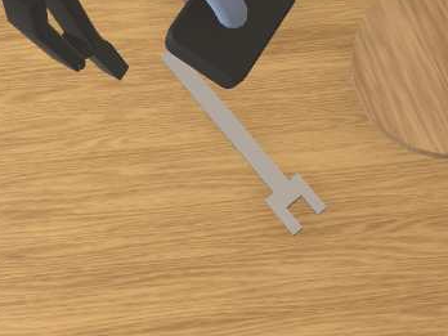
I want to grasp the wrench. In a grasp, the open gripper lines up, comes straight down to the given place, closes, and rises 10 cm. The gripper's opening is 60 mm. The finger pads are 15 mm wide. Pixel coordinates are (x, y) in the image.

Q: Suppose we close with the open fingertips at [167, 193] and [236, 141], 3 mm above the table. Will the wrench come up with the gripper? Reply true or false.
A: false
